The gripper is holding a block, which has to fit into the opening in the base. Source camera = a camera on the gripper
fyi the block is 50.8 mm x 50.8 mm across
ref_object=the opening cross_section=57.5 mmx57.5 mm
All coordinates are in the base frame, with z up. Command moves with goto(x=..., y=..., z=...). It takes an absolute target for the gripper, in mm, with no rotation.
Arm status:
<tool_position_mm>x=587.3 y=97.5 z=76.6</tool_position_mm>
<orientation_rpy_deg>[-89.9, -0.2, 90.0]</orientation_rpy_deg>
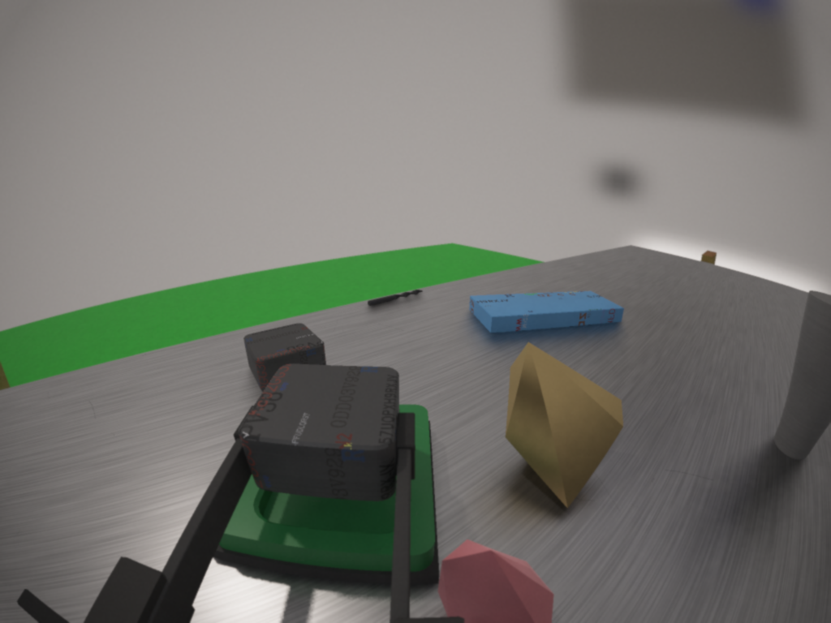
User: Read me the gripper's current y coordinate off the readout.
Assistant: 97.5 mm
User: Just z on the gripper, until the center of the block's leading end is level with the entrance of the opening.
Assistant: goto(x=587.3, y=97.5, z=63.0)
